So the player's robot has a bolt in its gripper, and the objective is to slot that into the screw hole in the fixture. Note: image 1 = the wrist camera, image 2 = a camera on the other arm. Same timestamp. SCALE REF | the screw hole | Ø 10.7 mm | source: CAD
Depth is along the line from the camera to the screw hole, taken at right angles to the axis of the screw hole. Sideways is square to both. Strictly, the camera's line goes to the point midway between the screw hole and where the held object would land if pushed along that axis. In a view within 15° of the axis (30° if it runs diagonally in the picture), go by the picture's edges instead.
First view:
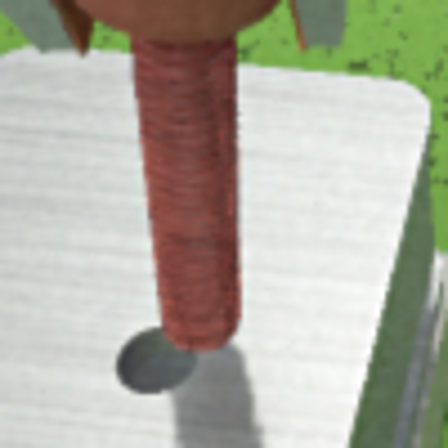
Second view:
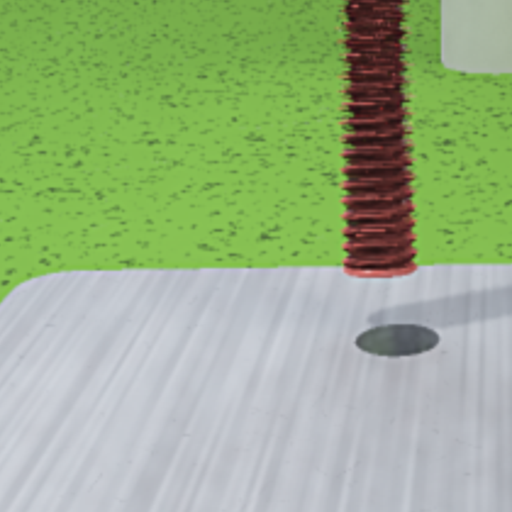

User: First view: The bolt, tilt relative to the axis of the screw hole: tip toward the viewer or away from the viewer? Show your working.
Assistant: If it were straight, the bolt would be seen about 37° from end-on
It's seen about 32° from end-on
Its tail end leans 37 - 32 = 5° toward the viewer, so its tip points away from the viewer
So: Away
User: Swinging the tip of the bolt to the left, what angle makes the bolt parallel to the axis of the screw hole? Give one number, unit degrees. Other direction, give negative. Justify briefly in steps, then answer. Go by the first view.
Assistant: Tip at (201, 321)
50 mm back along its center line: (183, 33)
If it were straight, that would be at (86, 17)
The difference has a component of 81.5 px to the right
At about 11.15 px/mm, that's 81.5 / 11.15 = 7.3 mm
Its tail end leans asin(7.3 / 50) = 8° that way, so its tip points to the left
So: -8
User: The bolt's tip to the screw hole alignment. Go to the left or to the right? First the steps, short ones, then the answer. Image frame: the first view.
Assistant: Tip at (201, 321), screw hole at (156, 359)
Gap along the axis ≈ 6.6 mm
Pushed straight in, it lands at (212, 349)
Its miss has a component of 54.7 px to the right
Scale that way ≈ 8.01 px/mm
Offset = 54.7 / 8.01 = 6.8 mm
So: Left
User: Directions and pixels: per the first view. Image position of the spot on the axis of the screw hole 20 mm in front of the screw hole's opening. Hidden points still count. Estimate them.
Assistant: (115, 267)
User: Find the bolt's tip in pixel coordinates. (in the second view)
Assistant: (380, 272)
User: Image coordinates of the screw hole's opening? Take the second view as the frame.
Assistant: (397, 339)
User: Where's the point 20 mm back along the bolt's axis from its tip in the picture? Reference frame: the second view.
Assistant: (376, 112)
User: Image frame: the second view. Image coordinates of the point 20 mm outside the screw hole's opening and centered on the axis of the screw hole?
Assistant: (392, 185)
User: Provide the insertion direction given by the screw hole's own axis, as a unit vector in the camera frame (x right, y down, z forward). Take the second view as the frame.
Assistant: [0.06, 0.90, 0.43]
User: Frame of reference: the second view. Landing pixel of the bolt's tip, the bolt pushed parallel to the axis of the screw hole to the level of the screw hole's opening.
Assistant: (382, 320)
